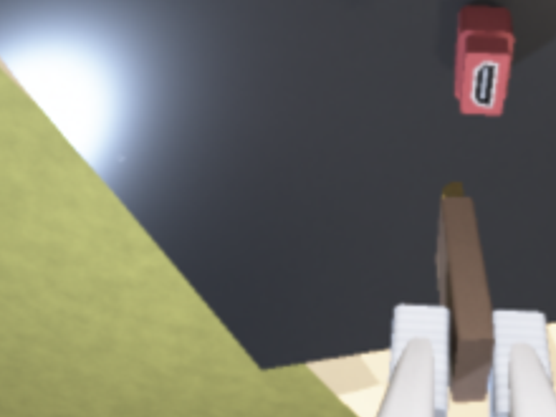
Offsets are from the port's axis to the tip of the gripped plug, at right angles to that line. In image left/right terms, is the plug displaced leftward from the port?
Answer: Yes
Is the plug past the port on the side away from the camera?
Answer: No
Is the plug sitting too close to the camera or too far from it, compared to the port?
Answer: Too close
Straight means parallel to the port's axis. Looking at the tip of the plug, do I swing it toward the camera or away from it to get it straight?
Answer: Toward
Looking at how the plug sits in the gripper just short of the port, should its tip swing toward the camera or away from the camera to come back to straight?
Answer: Its tip should swing 4° toward the camera.
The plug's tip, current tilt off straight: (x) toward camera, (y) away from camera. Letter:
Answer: y
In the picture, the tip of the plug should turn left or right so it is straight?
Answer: right
